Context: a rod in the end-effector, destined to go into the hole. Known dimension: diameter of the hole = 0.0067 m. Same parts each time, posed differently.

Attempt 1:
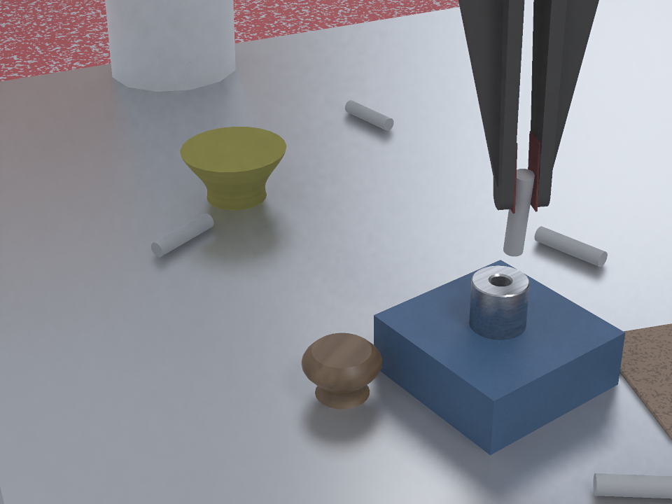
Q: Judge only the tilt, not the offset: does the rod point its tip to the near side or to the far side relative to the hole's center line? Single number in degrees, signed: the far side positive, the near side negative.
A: 8

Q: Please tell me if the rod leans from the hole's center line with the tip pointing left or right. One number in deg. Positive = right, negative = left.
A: -3

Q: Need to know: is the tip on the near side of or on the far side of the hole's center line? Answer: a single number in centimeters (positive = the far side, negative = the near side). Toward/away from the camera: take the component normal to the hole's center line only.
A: 0.79

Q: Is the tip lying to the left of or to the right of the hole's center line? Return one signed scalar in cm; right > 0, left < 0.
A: 0.34

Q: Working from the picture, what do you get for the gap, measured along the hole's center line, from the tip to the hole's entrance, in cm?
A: 0.68 cm

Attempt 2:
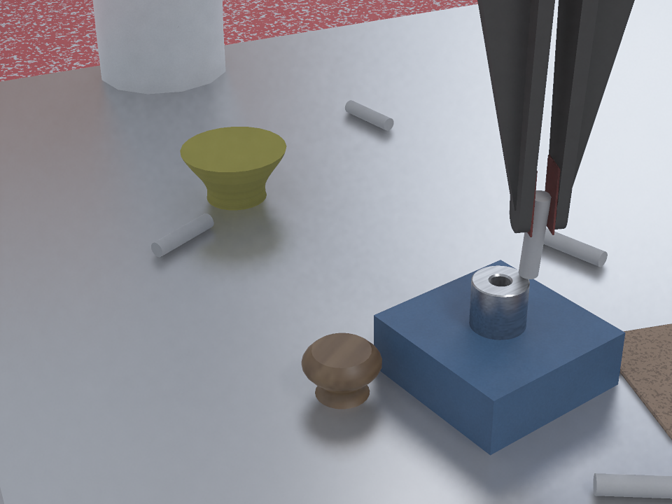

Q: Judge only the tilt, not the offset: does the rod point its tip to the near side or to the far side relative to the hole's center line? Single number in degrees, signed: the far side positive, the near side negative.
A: 5

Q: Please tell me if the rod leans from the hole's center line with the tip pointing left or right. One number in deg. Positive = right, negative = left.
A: -3

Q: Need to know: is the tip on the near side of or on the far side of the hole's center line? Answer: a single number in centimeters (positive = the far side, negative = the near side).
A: 0.48

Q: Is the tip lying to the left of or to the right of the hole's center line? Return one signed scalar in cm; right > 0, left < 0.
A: 0.87

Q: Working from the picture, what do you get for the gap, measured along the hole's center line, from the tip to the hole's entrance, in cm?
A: 0.05 cm

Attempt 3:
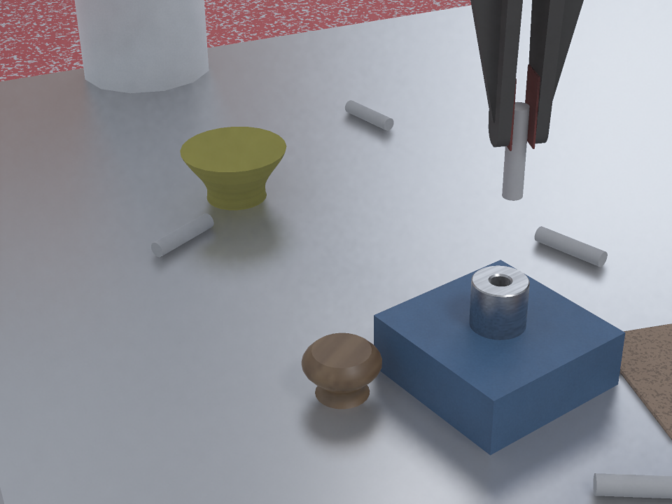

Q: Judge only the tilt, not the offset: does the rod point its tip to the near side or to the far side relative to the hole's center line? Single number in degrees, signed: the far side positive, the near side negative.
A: 0

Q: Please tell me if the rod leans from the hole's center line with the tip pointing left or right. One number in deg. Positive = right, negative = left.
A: 0

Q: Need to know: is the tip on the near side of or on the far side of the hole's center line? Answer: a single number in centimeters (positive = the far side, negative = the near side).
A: 0.32

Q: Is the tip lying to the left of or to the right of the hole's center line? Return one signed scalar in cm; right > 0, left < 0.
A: 0.19

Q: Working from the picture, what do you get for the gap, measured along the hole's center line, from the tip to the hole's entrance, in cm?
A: 2.92 cm

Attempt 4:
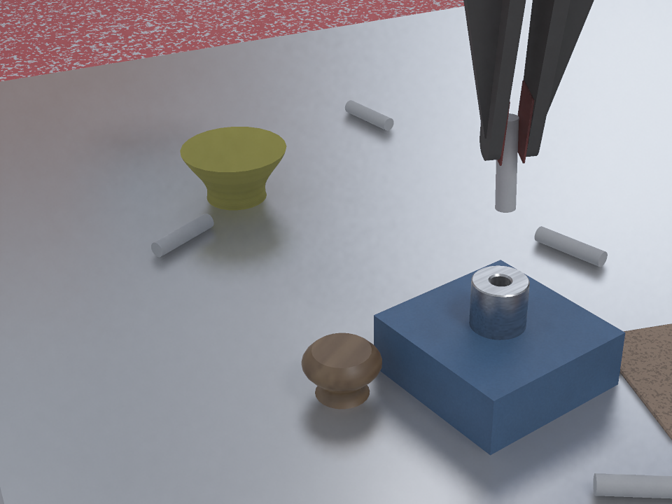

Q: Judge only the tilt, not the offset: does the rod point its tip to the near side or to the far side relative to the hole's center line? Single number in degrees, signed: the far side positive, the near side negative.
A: -2

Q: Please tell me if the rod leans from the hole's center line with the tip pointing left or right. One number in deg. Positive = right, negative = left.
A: 2

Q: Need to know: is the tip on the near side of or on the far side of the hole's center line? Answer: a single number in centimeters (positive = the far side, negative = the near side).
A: 0.00

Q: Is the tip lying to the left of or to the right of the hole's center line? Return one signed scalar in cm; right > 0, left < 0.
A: 0.00

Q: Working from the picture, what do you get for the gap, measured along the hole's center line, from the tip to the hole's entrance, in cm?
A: 2.65 cm

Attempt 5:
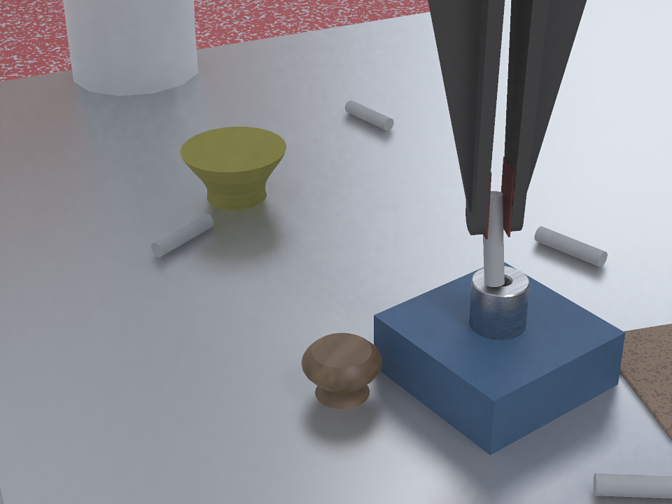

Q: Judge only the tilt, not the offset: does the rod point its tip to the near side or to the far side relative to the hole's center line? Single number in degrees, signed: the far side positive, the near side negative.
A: -7

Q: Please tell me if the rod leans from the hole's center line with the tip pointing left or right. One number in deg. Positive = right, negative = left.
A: 5

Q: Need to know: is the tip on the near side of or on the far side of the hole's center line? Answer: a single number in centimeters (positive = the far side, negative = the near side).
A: -0.28

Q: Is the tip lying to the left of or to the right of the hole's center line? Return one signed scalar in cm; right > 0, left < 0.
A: -0.19

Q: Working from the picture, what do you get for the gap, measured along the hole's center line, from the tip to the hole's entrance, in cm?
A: 0.06 cm

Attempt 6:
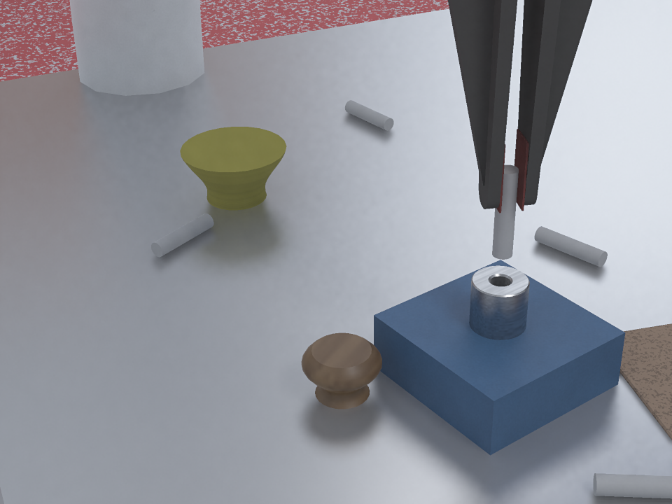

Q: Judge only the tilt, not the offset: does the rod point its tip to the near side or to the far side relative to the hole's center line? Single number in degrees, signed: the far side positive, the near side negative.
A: 0

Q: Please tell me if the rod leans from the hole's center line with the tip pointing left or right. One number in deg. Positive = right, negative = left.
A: 0

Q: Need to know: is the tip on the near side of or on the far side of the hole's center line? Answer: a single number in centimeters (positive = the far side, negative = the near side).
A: 0.00

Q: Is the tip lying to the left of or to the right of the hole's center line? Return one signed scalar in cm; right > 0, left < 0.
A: 0.00

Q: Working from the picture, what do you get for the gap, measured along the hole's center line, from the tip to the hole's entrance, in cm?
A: 0.97 cm

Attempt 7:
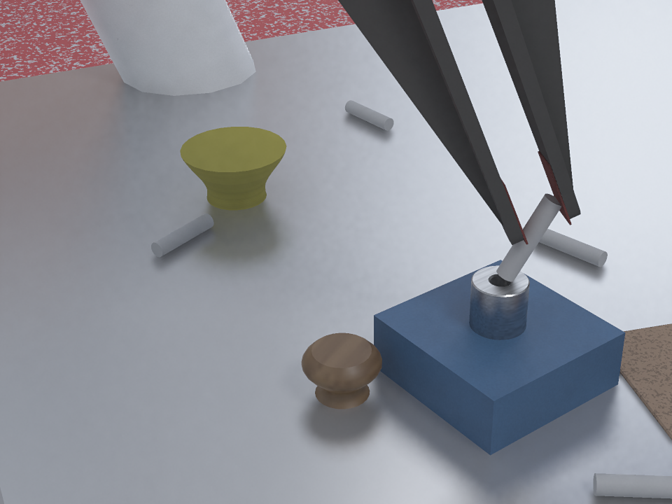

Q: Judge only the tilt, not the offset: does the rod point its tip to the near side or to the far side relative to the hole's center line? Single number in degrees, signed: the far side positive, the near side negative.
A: -7

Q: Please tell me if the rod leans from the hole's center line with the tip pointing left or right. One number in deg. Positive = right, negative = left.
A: -26

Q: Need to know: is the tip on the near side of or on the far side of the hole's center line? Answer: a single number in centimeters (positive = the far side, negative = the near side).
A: 0.05

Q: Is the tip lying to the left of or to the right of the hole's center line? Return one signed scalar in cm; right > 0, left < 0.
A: 0.14

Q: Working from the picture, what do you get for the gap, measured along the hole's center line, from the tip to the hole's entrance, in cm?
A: 0.16 cm

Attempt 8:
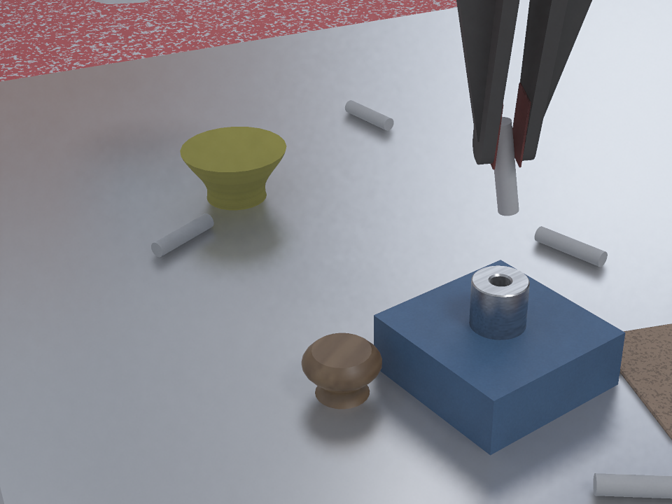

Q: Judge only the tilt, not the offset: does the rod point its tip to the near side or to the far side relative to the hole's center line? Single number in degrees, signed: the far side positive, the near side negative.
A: 2

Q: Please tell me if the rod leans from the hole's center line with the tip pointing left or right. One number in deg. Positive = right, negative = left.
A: 8

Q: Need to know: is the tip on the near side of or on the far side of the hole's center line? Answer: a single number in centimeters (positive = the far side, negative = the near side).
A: -0.41

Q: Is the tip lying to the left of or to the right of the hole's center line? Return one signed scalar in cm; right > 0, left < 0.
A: 0.10

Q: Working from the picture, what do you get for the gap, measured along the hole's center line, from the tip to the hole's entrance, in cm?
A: 2.78 cm
